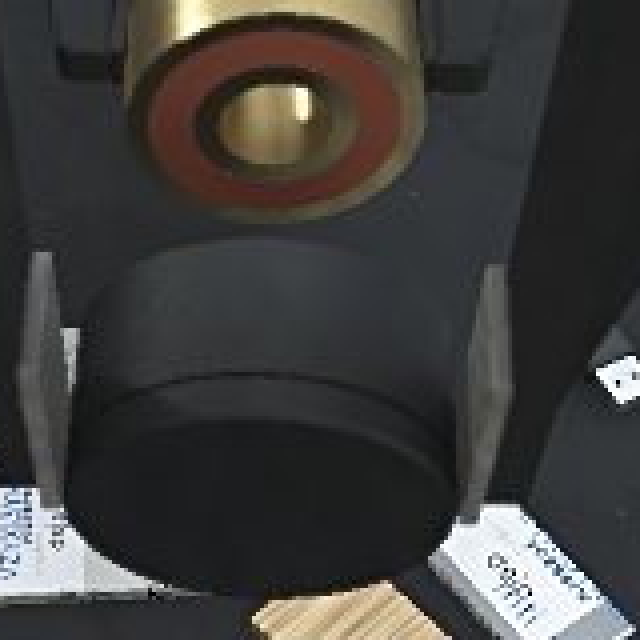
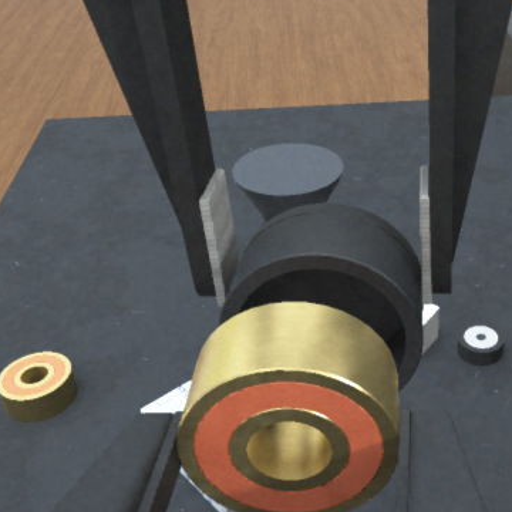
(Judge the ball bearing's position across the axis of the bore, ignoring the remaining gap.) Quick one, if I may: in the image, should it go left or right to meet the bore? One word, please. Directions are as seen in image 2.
right
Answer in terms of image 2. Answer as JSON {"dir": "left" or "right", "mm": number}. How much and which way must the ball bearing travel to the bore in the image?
{"dir": "right", "mm": 3.0}
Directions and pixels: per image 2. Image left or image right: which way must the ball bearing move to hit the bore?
Image right
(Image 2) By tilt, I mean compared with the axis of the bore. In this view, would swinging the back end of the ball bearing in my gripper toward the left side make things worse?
No
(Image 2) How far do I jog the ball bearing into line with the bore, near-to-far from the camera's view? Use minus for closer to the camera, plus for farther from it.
+10.8 mm
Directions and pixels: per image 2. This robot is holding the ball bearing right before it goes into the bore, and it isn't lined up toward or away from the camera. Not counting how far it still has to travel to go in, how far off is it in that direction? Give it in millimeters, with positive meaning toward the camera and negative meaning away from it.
+10.8 mm
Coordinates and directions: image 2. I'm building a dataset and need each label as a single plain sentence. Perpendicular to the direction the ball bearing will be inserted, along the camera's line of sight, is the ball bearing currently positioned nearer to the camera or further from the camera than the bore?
It is positioned nearer to the camera.
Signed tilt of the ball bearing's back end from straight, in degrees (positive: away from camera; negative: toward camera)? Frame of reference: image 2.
+1.7°
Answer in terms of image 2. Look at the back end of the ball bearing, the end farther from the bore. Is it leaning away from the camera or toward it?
Away
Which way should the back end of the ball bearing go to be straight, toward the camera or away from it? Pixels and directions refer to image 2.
Toward the camera, by 1.7°.
